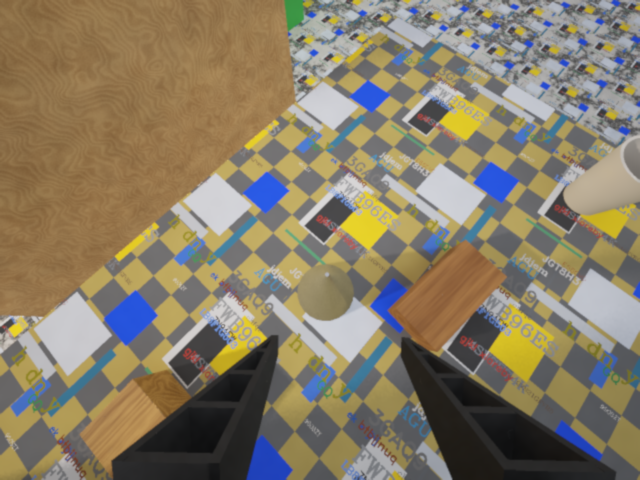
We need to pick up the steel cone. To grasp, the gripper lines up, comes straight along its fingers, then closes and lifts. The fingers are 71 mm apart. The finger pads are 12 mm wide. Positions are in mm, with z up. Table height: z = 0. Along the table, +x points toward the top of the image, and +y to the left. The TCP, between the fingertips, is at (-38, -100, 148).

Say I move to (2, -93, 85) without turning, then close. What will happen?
It slips out of the fingers as they lift.

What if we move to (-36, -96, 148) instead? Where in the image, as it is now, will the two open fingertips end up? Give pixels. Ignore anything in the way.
(271, 341) and (394, 343)

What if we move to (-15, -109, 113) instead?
(299, 307) and (396, 309)
